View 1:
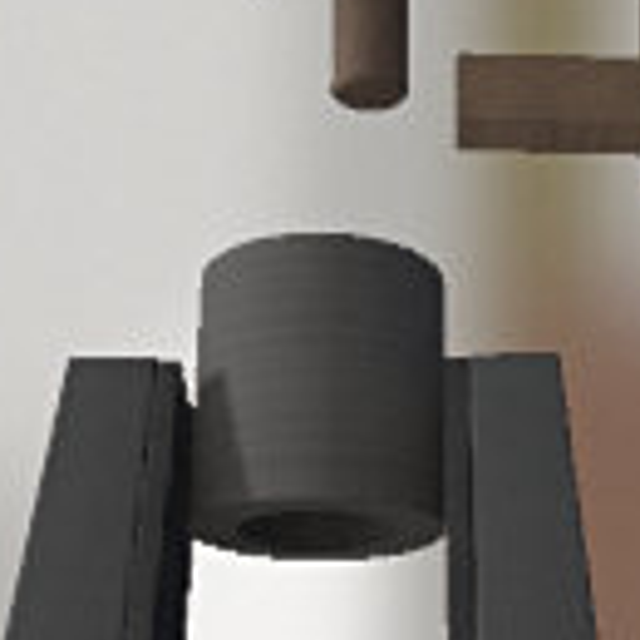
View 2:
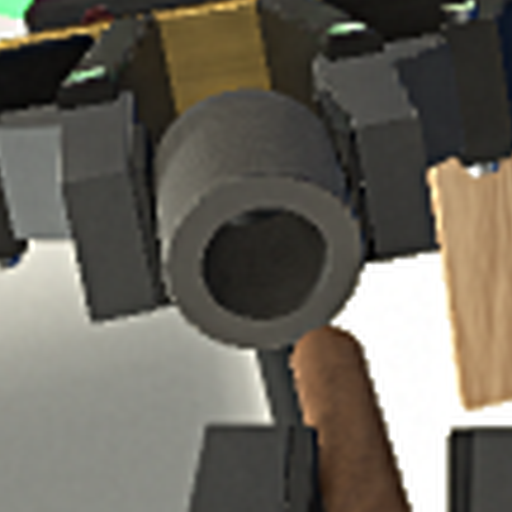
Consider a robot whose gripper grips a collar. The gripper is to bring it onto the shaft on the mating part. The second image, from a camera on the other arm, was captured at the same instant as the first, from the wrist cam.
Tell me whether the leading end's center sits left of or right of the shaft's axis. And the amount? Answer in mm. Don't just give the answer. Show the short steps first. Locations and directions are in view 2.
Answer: Leading end at (266, 264), shaft at (328, 355)
Gap along the axis ≈ 16.0 mm
Pushed straight on, it lands at (285, 352)
Its miss has a component of 40.4 px left
Scale that way ≈ 11.33 px/mm
Offset = 40.4 / 11.33 = 3.6 mm
Answer: Left, 3.6 mm

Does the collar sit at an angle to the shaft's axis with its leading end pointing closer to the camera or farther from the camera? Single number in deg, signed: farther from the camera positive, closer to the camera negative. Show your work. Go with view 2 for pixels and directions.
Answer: Leading end at (266, 264)
20 mm back along its center line: (246, 174)
If it were straight, that would be at (246, 174)
The difference has a component of 0.0 px closer to the camera
At about 8.36 px/mm, that's 0.0 / 8.36 = 0.0 mm
Its tail end leans asin(0.0 / 20) = 0° that way
Answer: 0
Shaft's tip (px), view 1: (369, 96)
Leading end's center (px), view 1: (323, 279)
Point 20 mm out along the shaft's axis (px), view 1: (366, 319)
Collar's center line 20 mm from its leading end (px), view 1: (316, 527)
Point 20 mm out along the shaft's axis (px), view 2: (300, 248)
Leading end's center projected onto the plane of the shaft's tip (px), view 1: (327, 103)
